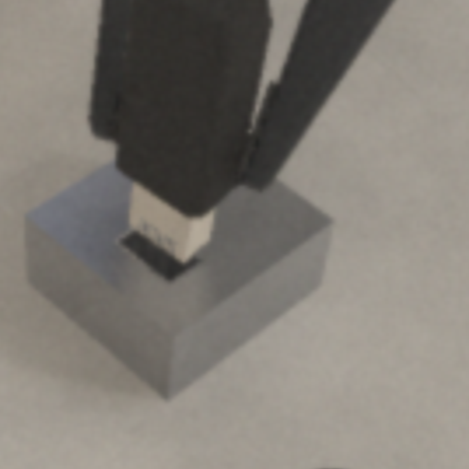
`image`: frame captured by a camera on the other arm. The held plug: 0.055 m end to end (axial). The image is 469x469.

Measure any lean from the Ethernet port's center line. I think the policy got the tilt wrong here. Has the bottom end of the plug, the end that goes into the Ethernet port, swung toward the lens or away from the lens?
away
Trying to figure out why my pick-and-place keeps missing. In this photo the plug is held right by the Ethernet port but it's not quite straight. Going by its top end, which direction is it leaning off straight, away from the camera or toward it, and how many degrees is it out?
Toward the camera, 6°
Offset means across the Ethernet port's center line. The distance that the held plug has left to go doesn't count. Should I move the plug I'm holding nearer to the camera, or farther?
I should move it nearer.
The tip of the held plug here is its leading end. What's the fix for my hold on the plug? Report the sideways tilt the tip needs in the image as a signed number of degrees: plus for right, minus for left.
2°
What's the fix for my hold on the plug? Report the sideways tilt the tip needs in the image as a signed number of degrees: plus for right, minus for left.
2°
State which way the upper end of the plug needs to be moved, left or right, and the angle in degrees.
Left, 2 degrees
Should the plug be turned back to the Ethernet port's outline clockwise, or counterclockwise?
clockwise
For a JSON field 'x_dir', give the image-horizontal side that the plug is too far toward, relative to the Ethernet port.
right
